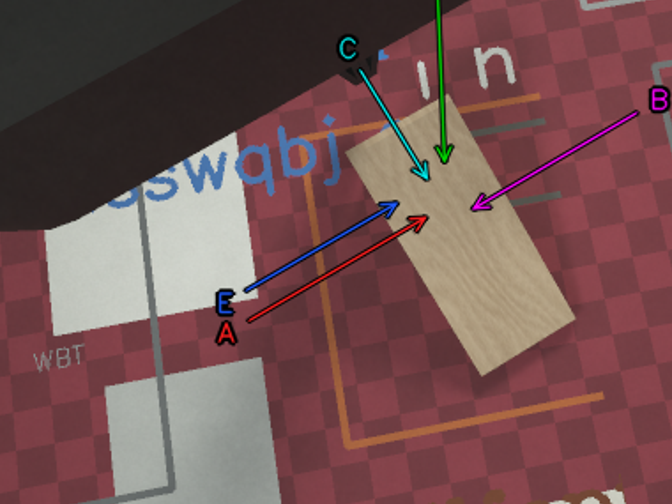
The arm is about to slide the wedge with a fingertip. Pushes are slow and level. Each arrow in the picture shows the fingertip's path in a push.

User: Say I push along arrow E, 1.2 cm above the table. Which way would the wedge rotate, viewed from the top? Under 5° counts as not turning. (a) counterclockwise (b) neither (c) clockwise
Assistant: c
